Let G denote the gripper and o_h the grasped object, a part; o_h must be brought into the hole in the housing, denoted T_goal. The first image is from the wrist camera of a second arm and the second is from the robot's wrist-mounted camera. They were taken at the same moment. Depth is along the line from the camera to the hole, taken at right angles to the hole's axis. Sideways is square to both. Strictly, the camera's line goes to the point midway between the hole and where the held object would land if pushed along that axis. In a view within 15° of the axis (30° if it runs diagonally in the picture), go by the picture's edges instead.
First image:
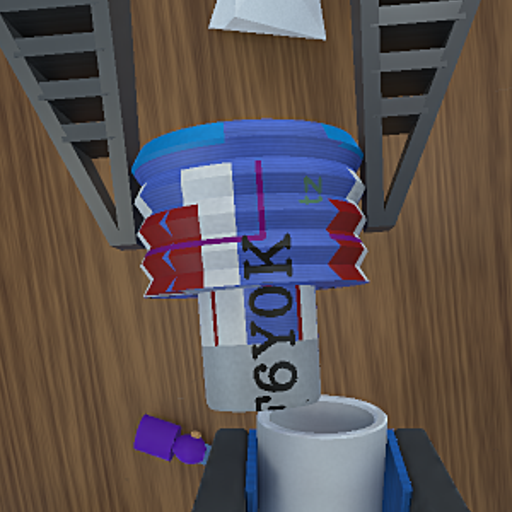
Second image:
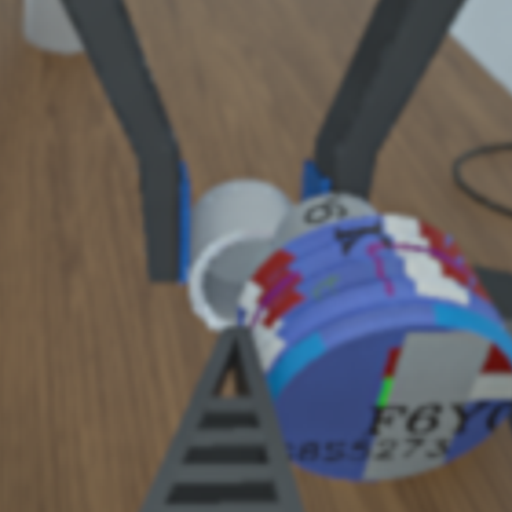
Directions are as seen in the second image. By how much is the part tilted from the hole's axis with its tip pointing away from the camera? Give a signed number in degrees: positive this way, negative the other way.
-11

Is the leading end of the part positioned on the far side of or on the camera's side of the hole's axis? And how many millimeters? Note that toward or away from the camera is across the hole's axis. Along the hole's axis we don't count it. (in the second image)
10.0 mm to the camera's side

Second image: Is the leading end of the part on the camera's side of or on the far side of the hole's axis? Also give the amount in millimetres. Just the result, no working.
10.0 mm to the camera's side

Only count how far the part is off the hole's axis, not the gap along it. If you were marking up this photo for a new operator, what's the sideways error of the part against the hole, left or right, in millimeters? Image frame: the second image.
Right, 14.9 mm
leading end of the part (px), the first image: (264, 403)
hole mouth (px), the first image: (321, 413)
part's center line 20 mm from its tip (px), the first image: (255, 281)
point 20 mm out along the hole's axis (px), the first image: (324, 309)
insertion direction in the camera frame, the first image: [0.00, 0.95, 0.32]
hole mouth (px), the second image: (253, 286)
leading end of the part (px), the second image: (324, 236)
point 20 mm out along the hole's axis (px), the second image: (266, 345)
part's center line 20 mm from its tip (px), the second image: (353, 313)
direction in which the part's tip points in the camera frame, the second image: [0.00, -0.66, 0.75]
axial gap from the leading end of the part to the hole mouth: 6.8 mm
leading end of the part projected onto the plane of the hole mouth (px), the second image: (317, 219)
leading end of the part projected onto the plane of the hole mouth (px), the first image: (264, 441)
